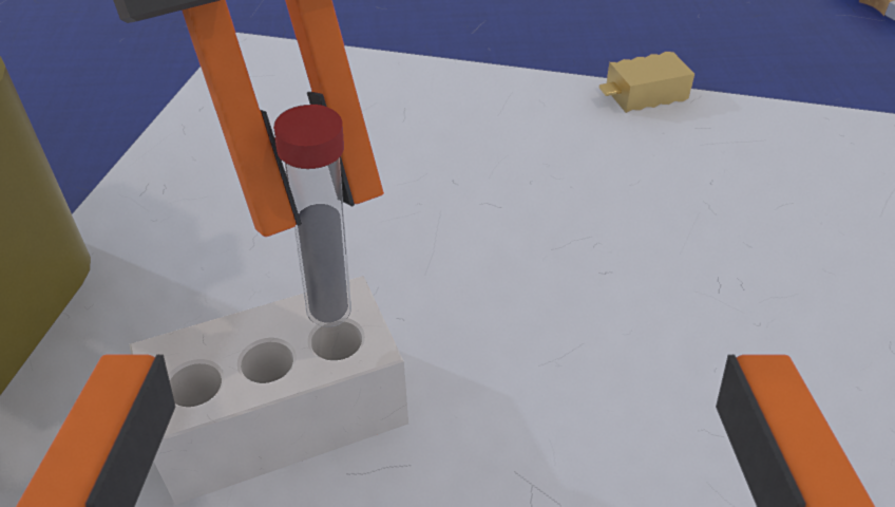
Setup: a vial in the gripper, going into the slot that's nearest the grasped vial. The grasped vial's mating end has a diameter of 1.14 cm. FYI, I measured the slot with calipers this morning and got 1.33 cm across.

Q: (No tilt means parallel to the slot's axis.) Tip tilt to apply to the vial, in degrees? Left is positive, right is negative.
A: -2°
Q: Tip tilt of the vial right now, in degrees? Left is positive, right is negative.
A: +2°
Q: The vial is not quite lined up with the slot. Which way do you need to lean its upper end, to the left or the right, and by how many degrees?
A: To the left, 2°
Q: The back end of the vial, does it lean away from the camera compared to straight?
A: No
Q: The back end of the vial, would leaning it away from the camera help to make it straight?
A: Yes
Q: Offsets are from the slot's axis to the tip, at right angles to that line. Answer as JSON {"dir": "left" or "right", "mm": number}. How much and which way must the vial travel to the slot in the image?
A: {"dir": "right", "mm": 1}
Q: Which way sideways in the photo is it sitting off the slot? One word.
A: left
